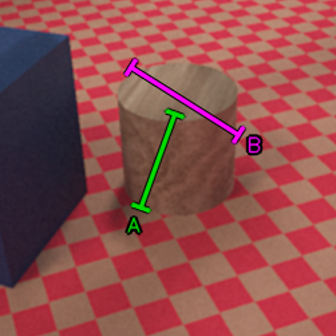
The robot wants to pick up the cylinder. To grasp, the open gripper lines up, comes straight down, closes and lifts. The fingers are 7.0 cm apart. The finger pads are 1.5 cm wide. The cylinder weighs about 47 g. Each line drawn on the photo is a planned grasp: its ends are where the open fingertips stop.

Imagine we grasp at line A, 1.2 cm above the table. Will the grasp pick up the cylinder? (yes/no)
yes
